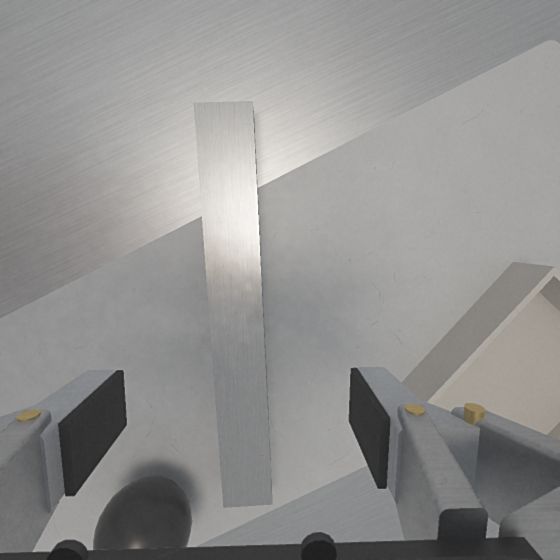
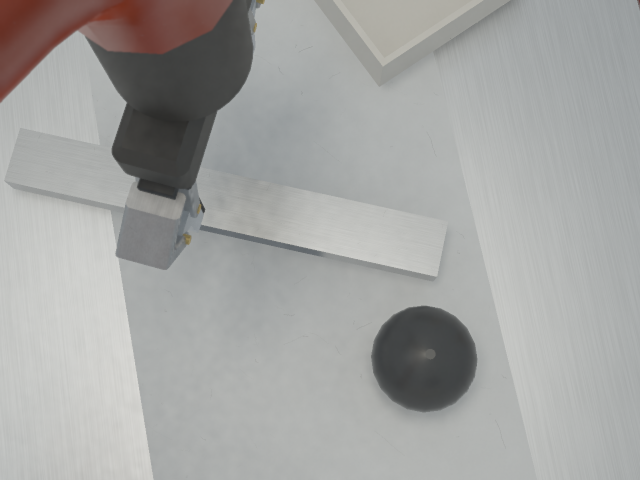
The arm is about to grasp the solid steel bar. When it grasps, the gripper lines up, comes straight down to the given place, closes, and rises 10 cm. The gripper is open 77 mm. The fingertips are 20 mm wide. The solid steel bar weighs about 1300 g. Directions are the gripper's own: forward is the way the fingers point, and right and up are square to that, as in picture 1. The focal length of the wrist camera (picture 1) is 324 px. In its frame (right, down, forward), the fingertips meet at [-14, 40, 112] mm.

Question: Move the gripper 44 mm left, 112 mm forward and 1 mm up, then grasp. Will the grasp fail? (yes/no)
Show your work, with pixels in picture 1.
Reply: Open fingertips: [132, 314] and [245, 314]
Their height above the table: 6 mm
Way in: a finger hits the solid steel bar at [263, 324].
Answer: yes

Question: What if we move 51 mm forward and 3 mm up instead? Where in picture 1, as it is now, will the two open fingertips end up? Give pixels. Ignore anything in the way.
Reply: [170, 341] and [324, 339]

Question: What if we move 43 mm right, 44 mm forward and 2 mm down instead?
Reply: [257, 355] and [414, 353]

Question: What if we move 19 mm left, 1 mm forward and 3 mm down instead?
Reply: [70, 405] and [293, 402]

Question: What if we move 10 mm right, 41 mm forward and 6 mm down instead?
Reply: [185, 366] and [347, 364]

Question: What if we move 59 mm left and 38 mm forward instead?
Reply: [28, 357] and [200, 356]

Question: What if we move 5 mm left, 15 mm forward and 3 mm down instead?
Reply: [128, 386] and [326, 383]

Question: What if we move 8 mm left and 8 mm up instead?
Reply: [99, 375] and [326, 372]
